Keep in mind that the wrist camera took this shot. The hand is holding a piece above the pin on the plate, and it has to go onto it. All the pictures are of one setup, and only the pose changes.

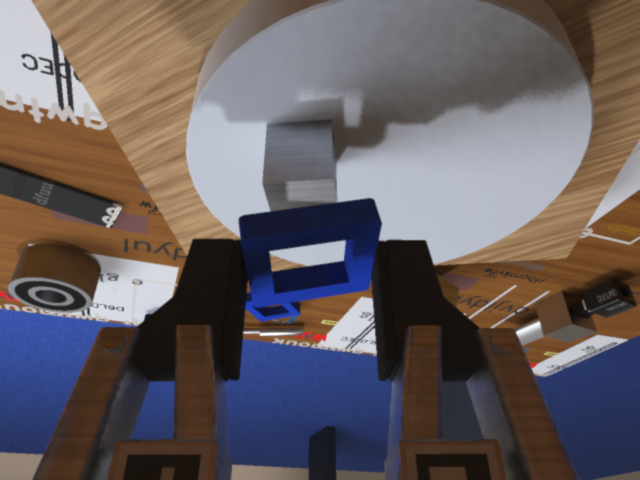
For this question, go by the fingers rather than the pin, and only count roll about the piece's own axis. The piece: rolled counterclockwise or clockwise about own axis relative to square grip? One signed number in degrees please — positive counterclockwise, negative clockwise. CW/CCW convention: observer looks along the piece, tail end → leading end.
0
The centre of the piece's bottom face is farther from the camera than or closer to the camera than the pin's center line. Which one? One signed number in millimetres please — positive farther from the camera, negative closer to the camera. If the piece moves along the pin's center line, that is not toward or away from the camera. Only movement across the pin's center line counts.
-2.6

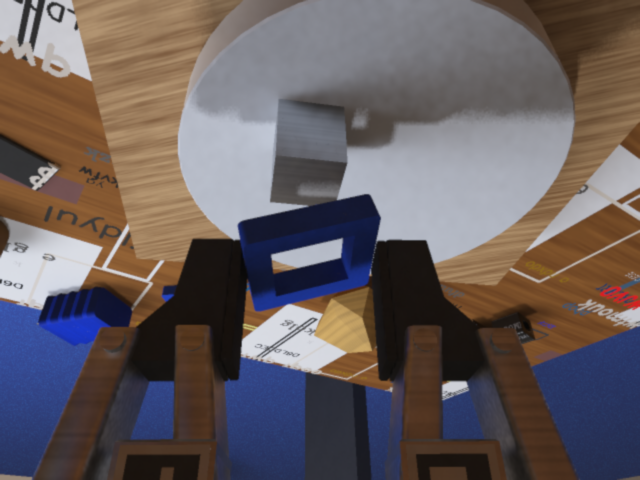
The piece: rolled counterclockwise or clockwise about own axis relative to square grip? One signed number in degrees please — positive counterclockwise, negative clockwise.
0
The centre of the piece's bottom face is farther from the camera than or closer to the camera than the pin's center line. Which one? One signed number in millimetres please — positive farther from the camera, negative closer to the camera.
2.6

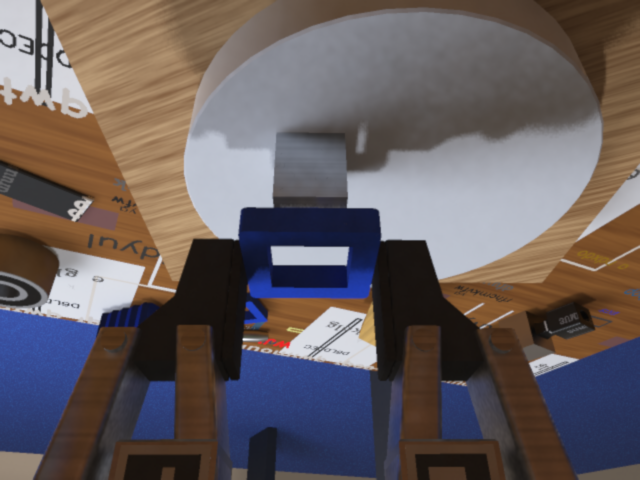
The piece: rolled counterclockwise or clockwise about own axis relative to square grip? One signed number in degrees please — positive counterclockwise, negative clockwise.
0
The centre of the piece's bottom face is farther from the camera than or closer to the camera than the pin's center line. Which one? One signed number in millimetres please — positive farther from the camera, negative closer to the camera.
0.0

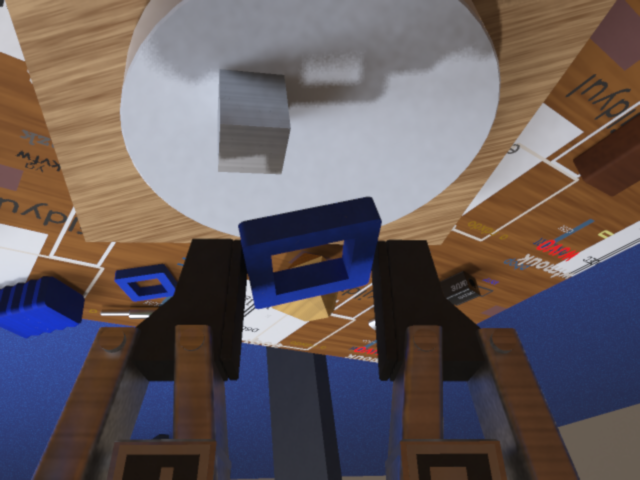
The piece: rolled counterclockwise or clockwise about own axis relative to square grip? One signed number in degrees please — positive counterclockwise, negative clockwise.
0
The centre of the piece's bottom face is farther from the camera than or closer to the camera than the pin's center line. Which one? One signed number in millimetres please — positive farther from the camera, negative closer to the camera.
3.2

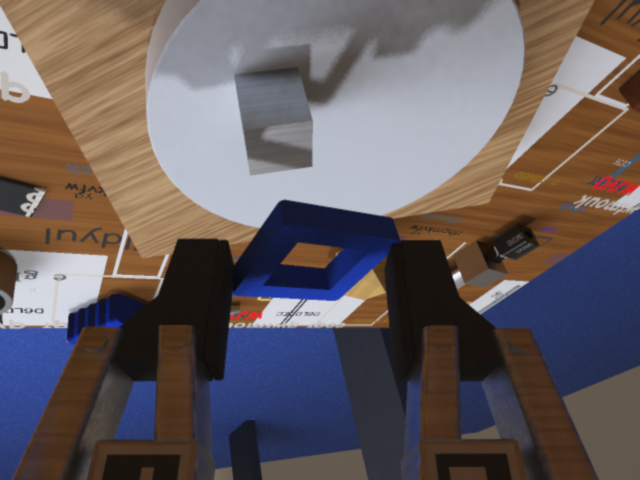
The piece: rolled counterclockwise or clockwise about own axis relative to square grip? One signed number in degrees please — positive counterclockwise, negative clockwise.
-28
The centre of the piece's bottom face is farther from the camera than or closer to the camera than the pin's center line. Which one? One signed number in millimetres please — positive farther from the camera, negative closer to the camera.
2.6

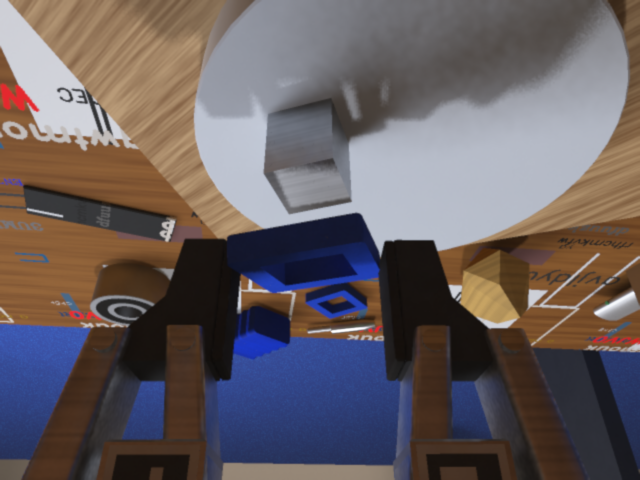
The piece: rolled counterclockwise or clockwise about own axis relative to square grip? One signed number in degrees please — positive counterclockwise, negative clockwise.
15
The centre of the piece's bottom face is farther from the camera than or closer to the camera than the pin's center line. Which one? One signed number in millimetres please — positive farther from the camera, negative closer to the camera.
1.9

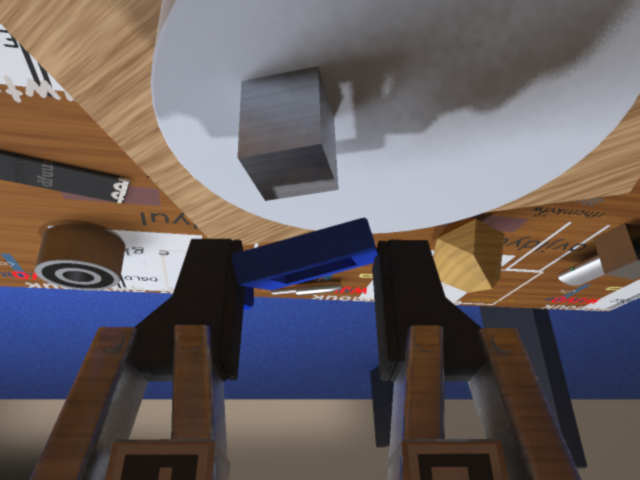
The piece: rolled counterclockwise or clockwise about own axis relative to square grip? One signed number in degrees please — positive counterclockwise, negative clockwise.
10
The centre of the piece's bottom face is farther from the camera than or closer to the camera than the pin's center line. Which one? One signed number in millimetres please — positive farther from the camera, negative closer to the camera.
15.8

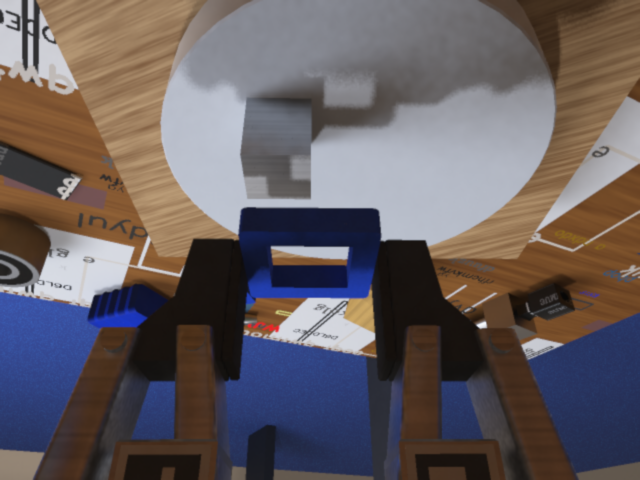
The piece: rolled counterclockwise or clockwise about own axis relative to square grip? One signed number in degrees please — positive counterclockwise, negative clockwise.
0
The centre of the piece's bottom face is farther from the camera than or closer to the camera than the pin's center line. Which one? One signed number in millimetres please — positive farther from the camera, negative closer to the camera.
-0.6
